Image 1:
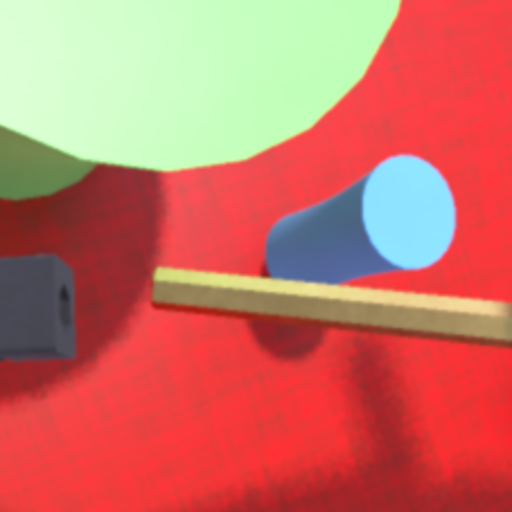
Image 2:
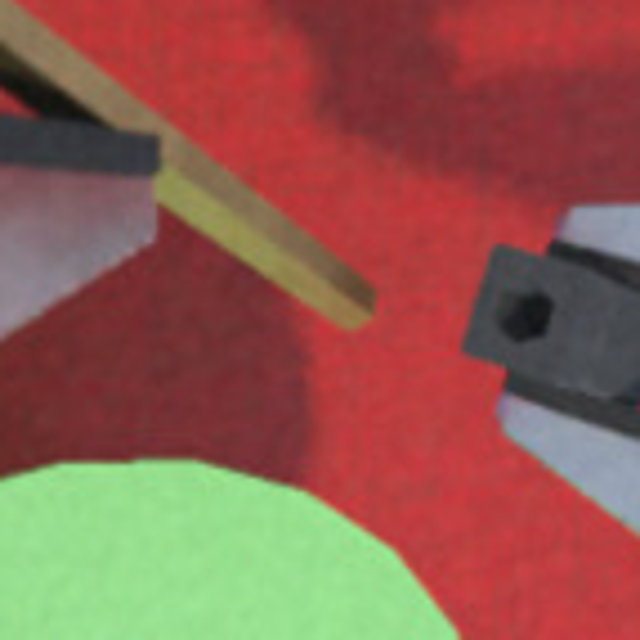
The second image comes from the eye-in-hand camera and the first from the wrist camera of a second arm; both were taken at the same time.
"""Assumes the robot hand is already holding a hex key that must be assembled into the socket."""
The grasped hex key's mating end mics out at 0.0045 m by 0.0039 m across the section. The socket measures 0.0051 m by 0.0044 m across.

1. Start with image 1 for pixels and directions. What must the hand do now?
Tilt the hex key's tail end 9.1° up in the image, pivoting on its tip. Turn it 15.7° clockwise, as seen from its tail end. Move the hex key 1.6 mm down in the image and 10.8 mm towards the camera. Then guide it straight in.
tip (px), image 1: (153, 288)
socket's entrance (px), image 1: (65, 308)
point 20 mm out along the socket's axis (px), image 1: (273, 297)
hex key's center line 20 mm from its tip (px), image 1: (342, 308)
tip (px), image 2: (353, 304)
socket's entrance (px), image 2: (524, 312)
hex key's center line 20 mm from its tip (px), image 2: (237, 218)
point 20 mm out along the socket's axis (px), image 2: (422, 276)
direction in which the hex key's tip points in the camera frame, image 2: [0.30, 0.27, 0.91]
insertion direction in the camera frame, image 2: [0.36, 0.12, 0.93]
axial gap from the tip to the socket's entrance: 7.4 mm
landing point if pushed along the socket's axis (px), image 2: (393, 315)
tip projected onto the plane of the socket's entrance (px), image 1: (86, 292)
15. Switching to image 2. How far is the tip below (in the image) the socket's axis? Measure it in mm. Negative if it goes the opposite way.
3.3
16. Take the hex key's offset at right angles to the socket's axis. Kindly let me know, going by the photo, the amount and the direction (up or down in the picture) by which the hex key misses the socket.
Down, 3.3 mm
